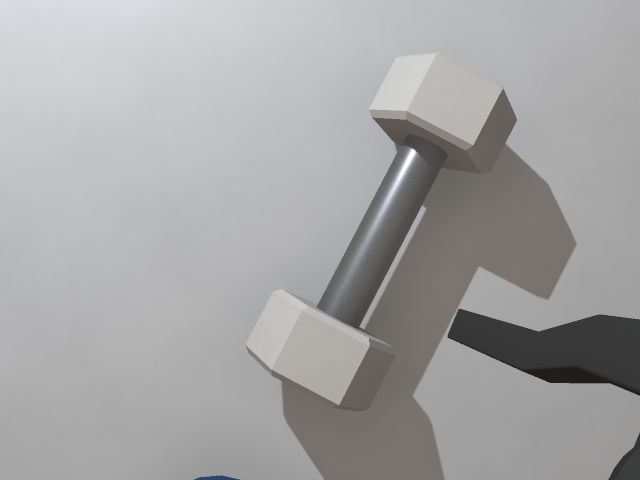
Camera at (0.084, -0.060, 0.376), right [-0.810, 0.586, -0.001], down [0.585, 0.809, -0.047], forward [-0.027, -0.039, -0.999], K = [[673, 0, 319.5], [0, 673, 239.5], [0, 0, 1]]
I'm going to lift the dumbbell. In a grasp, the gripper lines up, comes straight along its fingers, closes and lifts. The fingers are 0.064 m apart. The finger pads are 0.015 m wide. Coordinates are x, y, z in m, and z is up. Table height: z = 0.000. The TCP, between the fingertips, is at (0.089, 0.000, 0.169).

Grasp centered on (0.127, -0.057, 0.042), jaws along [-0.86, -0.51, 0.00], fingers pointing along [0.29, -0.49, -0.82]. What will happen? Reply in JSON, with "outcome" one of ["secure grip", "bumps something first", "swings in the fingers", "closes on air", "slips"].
{"outcome": "slips"}
